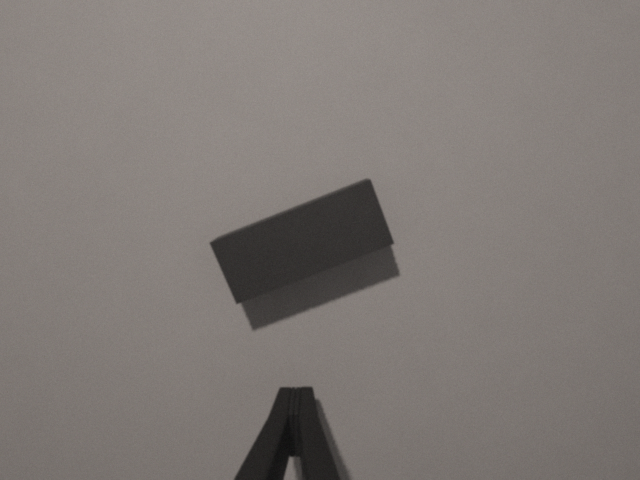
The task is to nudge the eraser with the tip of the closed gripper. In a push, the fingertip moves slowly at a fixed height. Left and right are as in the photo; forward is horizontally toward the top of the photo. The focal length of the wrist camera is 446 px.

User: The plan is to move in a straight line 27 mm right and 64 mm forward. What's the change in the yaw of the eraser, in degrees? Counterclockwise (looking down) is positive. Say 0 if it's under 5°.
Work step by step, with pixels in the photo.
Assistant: The push goes from [296, 406] to [374, 233].
In the photo, it goes mostly up.
The center of mass is at [302, 240].
The push's line passes right of the center of mass.
Pushing up, right of the center of mass, turns it counterclockwise.
Answer: 22

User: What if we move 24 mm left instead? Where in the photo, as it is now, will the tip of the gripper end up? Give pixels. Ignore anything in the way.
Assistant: [230, 407]

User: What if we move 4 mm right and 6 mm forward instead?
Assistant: [307, 391]
